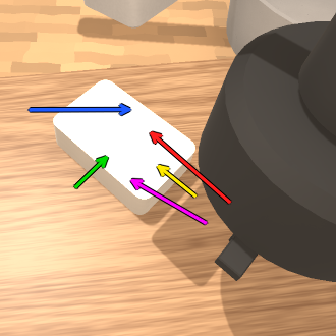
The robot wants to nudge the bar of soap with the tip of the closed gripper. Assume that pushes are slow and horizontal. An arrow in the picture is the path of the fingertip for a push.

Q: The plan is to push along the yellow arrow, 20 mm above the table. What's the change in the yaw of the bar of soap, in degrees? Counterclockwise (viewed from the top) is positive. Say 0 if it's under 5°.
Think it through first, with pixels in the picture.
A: The push goes from (194, 195) to (159, 166).
In the picture, it goes mostly left.
The center of mass is at (121, 143). Projected to the push's height, it's at (122, 136).
The push's line passes through the center of mass.
Pushing left, through the center of mass, slides it with almost no turn.
Answer: 0
